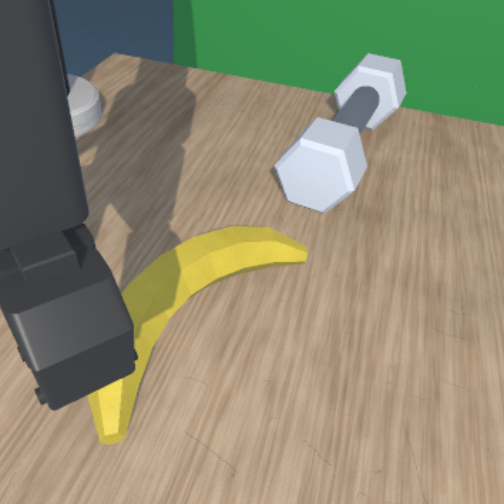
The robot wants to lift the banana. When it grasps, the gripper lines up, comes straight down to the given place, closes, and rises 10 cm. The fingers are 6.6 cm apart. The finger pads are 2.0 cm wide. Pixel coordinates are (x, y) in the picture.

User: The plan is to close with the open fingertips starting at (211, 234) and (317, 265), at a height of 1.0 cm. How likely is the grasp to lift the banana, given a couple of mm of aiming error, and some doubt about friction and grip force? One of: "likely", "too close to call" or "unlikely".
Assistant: too close to call
